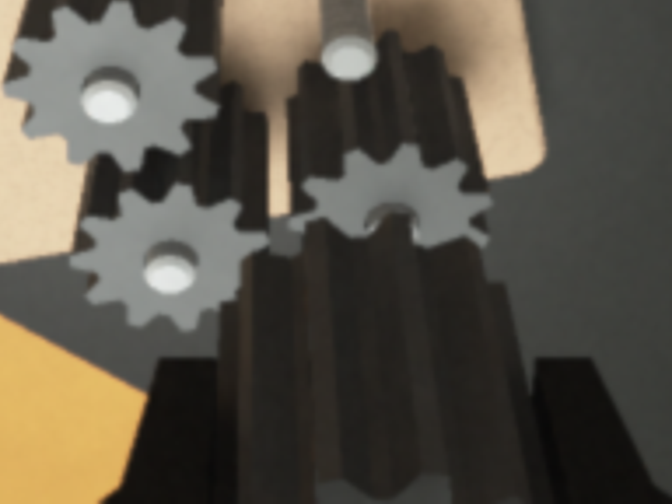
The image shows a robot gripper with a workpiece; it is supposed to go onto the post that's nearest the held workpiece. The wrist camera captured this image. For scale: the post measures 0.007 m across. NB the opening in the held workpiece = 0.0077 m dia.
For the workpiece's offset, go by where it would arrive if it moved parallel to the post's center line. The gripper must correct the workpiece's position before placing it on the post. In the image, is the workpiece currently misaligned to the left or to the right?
To the left

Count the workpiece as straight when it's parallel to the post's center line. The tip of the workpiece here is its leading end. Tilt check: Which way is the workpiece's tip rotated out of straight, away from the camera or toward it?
The tip is rotated 2.9° toward the camera.

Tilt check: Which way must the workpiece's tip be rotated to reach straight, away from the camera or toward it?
The tip must be rotated 2.9° away from the camera.
